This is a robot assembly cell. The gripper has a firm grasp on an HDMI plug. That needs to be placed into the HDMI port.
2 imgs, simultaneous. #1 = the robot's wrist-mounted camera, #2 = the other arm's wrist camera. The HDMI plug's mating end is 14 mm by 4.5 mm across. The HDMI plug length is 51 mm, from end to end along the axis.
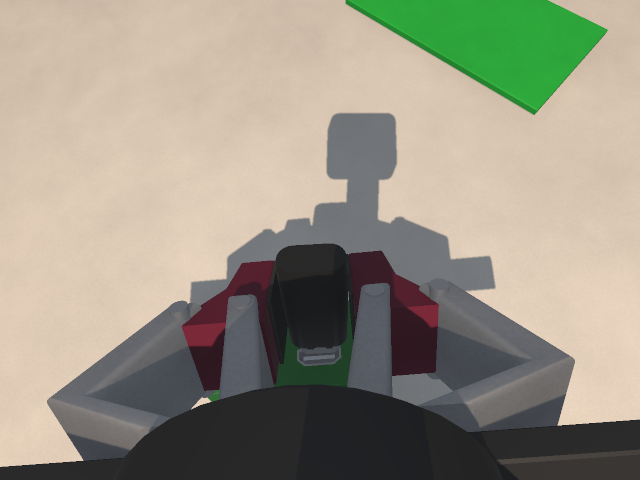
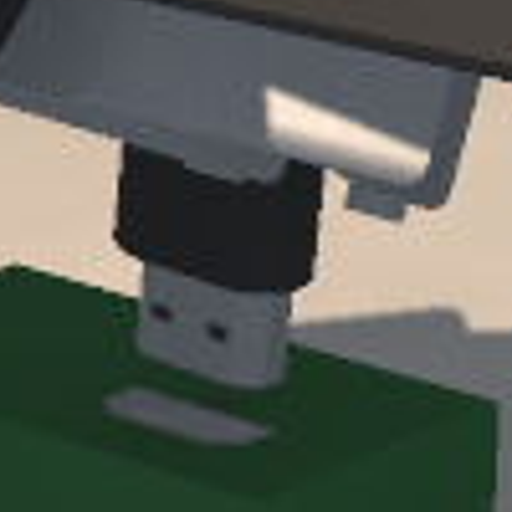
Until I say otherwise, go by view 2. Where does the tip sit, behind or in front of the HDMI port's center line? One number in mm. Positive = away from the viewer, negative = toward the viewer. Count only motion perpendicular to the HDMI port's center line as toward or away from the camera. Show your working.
View 2: tip at [201, 365], HDMI port at [181, 418]
View 1: tip at [320, 347], HDMI port at [319, 356]
Let g be the gap along the axis, d the offset away from view 2's camera, and s the offset to the right in view 2
s ≈ 1.6 mm
In view 2 it looks 4.5 mm out along the axis: 0.94 g + 0.35 d = 4.5
In view 1 it looks 2.8 mm out along the axis: 0.39 g + 0.81 d + 0.43 s = 2.8
Solving: g = 4.7 mm, d = 0.4 mm
Answer: +0.4
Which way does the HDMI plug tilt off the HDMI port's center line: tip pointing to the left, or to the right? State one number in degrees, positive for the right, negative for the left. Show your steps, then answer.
Tip at [201, 365]
10 mm back along its center line: [213, 252]
If it were straight, that would be at [205, 251]
The difference has a component of 8.0 px to the right
At about 12.07 px/mm, that's 8.0 / 12.07 = 0.7 mm
Its rear end leans asin(0.7 / 10) = 4° that way, so its tip points to the left
Answer: -4
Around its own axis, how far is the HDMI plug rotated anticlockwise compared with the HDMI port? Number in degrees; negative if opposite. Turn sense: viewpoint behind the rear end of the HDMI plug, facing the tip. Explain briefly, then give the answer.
Across its tip, its midline runs from [138, 342] to [266, 388]
Matched to the HDMI port, that would run from [139, 342] to [266, 388]
So it's rolled about 0°
Answer: 0
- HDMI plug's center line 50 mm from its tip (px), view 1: [311, 259]
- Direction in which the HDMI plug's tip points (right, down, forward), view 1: [0.03, 0.66, 0.75]
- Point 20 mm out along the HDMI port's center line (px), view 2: [188, 190]
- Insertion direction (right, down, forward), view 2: [-0.06, 0.97, 0.22]
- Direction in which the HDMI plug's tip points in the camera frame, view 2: [-0.12, 0.97, 0.22]
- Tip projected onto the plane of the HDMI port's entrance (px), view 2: [200, 416]
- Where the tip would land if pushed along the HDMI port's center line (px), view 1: [321, 352]
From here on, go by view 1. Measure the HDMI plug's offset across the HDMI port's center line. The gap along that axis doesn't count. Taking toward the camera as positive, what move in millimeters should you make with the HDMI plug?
1.1 mm
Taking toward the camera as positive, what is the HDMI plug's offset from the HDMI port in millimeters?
-1.1 mm
